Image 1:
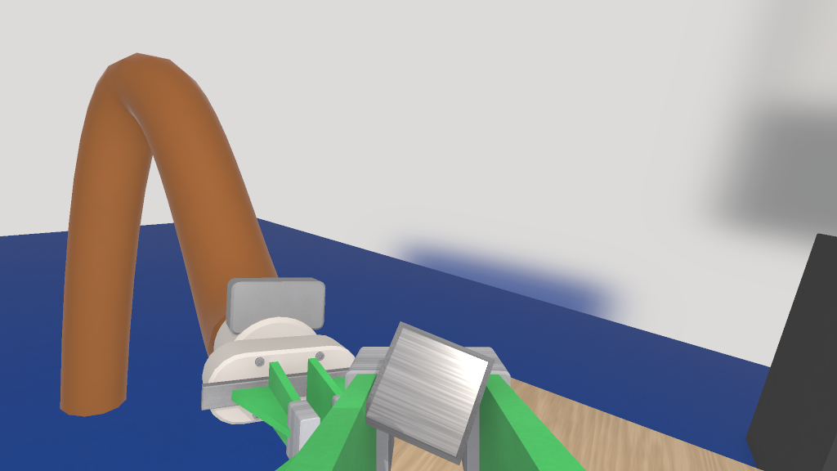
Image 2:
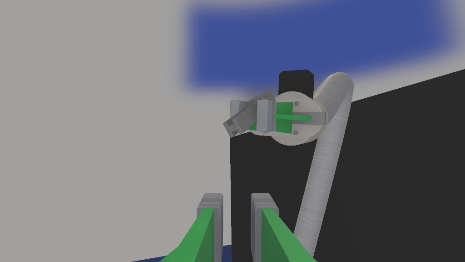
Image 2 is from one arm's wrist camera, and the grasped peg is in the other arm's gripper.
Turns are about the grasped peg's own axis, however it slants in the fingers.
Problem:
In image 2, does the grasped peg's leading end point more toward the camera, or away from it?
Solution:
Toward

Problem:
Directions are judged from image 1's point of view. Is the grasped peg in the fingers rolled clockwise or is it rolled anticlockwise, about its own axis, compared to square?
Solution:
Clockwise

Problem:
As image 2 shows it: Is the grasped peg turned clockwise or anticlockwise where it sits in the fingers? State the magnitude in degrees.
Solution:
22° anticlockwise

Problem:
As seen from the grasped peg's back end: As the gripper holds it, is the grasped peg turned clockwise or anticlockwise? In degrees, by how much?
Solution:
22° clockwise

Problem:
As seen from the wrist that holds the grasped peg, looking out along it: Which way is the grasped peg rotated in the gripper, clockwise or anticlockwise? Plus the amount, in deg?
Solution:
22° clockwise
